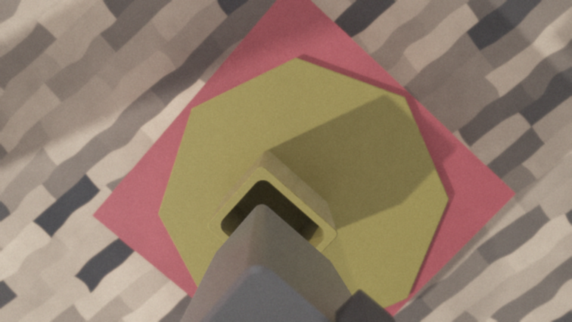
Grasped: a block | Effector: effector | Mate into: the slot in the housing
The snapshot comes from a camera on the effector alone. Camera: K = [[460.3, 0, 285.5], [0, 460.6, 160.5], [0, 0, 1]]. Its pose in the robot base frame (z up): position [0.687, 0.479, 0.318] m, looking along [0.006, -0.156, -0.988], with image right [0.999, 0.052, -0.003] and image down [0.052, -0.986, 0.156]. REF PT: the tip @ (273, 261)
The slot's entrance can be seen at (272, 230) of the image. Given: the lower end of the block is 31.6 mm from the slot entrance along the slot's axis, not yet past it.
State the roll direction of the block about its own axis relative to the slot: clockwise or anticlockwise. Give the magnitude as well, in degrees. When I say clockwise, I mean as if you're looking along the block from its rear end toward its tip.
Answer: anticlockwise, 1°
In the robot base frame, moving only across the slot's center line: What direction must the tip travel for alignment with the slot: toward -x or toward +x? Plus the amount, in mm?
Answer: -x, 1.4 mm
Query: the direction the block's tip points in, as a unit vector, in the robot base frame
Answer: [-0.04, -0.15, -0.99]
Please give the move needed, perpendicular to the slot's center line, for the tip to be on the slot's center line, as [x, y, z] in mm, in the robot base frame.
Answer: [-1.4, 1.1, 0.0]
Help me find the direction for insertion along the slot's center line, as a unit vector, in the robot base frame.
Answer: [0.00, 0.00, -1.00]
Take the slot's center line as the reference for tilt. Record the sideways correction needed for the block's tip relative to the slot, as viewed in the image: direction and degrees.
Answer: Right, 2°
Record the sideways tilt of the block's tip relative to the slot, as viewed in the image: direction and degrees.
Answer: Left, 2°
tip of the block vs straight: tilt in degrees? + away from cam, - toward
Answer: +9°
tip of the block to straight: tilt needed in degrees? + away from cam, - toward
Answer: -9°
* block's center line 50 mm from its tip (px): (277, 311)
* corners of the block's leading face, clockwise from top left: (261, 203), (332, 265), (286, 319), (214, 257)
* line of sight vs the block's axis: 13°
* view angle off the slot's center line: 18°
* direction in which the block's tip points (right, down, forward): [-0.05, -0.01, 1.00]
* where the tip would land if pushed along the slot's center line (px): (276, 232)
